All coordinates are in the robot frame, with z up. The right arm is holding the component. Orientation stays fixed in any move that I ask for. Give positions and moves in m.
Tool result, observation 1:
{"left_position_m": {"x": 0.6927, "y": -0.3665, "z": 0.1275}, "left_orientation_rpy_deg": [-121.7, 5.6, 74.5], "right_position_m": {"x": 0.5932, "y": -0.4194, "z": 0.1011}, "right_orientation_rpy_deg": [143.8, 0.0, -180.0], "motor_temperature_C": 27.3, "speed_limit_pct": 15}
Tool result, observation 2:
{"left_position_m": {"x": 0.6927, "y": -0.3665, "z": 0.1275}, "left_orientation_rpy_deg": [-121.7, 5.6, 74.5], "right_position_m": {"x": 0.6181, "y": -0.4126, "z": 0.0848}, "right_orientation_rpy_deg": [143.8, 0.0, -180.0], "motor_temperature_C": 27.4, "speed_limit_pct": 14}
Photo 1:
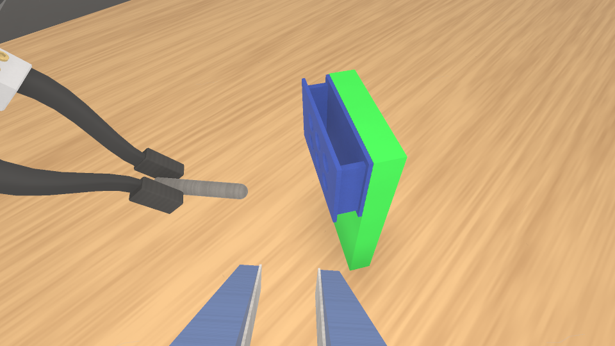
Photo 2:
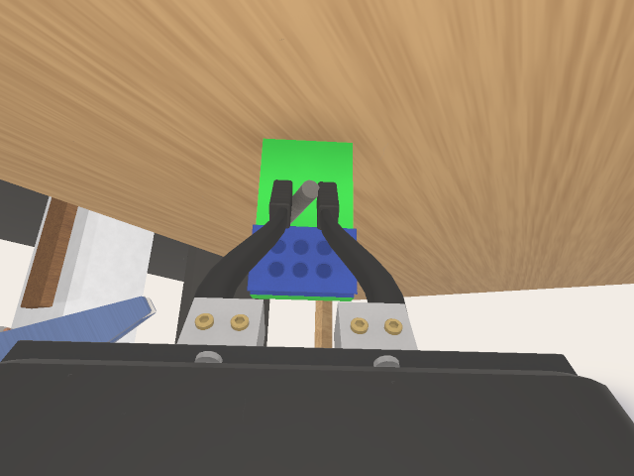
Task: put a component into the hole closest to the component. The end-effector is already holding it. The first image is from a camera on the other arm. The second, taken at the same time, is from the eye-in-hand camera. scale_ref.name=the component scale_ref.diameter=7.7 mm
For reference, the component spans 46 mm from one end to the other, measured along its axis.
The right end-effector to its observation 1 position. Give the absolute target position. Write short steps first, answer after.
Now at {"x": 0.6181, "y": -0.4126, "z": 0.0848}
Move by {"x": -0.0249, "y": -0.0068, "z": 0.0163}
x: 0.6181 - 0.0249 = 0.5932
y: -0.4126 - 0.0068 = -0.4194
z: 0.0848 + 0.0163 = 0.1011
Answer: {"x": 0.5932, "y": -0.4194, "z": 0.1011}
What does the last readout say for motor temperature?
27.4 C
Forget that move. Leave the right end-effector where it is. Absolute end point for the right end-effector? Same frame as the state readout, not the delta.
{"x": 0.6181, "y": -0.4126, "z": 0.0848}
